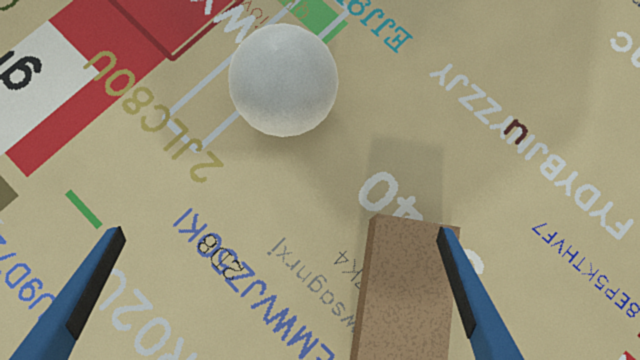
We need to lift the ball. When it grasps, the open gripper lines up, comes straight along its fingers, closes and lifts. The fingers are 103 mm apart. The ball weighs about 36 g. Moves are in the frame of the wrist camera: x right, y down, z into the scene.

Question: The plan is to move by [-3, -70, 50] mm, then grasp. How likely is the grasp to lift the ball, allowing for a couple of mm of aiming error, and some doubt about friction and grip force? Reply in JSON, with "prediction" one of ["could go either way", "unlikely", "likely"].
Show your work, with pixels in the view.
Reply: Open fingertips: [171, 63] and [399, 65]
Their height above the table: 24 mm
Way in: clear.
The fingers overlap it by 31 mm from their tips.
Width at the pads: 47 mm
Once gripped, the pads press on it about 15° from head-on.
Weight: about 36 g
Center of mass: [283, 82]
The pads can hold that.
Answer: {"prediction": "likely"}
